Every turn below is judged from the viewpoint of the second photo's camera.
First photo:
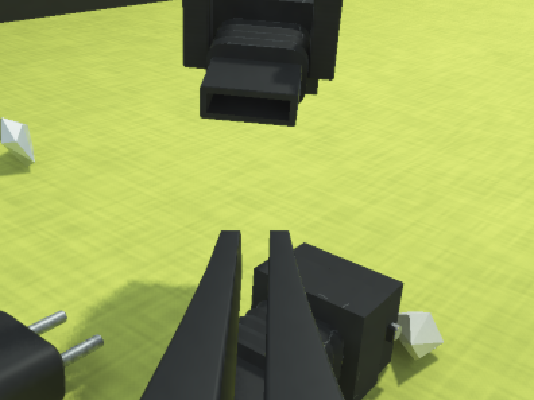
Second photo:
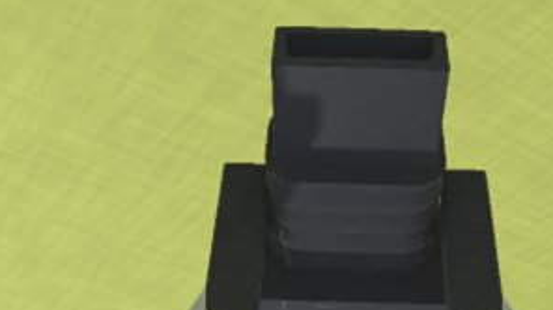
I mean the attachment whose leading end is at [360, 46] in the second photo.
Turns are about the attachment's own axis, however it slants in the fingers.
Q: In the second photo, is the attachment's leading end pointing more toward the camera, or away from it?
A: Toward
